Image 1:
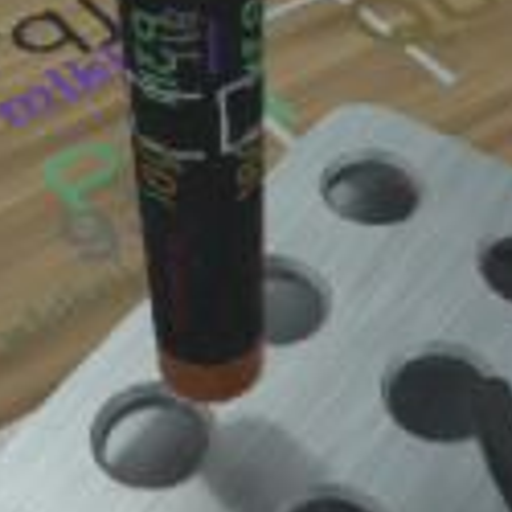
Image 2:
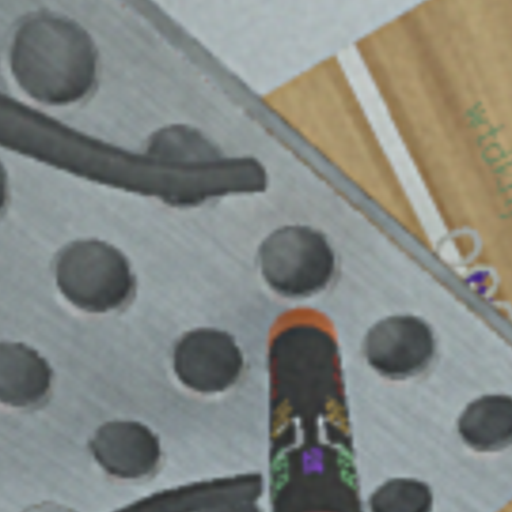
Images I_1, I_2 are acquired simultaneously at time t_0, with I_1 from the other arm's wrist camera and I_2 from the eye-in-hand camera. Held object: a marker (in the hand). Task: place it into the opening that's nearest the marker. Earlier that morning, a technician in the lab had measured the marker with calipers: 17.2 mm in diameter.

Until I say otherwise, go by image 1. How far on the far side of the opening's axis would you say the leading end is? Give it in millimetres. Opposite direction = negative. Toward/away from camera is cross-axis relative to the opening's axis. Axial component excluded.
0
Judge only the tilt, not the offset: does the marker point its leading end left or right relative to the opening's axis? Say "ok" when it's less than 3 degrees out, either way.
ok
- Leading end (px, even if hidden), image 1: (211, 363)
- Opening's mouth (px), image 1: (153, 434)
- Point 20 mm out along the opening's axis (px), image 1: (144, 368)
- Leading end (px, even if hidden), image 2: (302, 337)
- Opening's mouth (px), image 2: (297, 267)
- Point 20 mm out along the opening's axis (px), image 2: (300, 298)
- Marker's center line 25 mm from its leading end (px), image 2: (306, 384)
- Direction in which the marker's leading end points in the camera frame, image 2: [-0.06, -0.56, 0.82]
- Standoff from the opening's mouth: 19 mm
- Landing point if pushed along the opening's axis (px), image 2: (300, 306)
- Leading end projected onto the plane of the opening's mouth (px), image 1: (214, 426)
